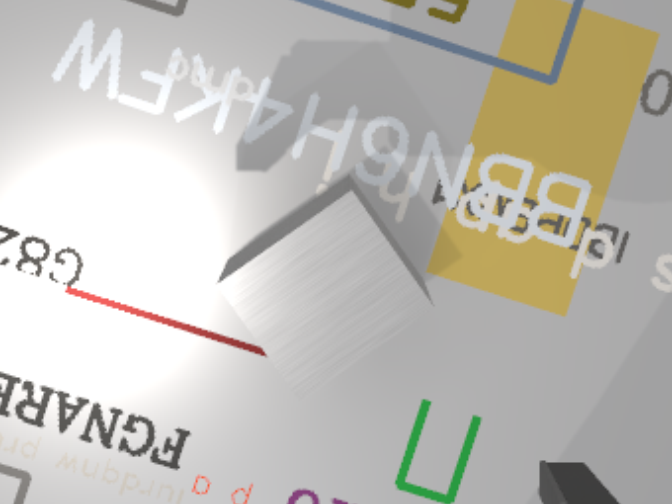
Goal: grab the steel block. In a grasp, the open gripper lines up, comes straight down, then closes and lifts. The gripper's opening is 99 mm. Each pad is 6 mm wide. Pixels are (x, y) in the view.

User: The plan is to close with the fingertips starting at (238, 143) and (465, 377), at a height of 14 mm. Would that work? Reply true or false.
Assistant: true
